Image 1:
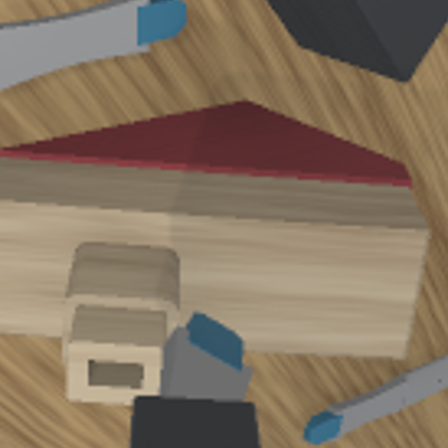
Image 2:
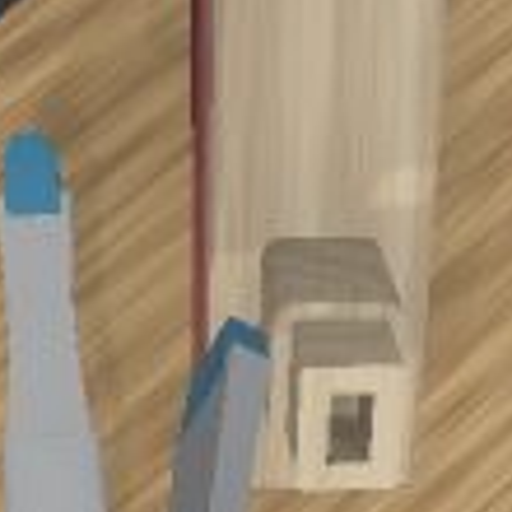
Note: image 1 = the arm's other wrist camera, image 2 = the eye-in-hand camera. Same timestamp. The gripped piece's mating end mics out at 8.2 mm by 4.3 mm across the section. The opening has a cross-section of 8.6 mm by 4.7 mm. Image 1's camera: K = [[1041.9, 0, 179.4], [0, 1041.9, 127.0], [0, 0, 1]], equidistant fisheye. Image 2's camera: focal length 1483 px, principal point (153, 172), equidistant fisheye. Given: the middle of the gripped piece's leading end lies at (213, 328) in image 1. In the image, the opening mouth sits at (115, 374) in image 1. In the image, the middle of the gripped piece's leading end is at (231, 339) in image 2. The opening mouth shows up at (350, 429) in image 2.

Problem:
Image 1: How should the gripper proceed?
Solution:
Swing the gripped piece's back end 6° right and 7° away from the camera, pivoting on its leading end. Turn it 26° counterclockwise, as seen from its back end. Move the gripped piece 14.4 mm left and 12.5 mm away from the camera. Then slide it straight in.
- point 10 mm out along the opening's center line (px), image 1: (112, 411)
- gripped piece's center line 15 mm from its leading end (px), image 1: (205, 372)
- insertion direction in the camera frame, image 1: [0.00, -0.33, 0.94]
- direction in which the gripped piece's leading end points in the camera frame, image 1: [0.10, -0.21, 0.97]
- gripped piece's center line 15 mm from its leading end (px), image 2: (219, 427)
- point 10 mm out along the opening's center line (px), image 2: (361, 477)
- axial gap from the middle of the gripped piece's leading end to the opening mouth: 6.3 mm
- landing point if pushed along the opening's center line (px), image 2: (228, 312)
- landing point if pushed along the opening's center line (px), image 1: (212, 307)
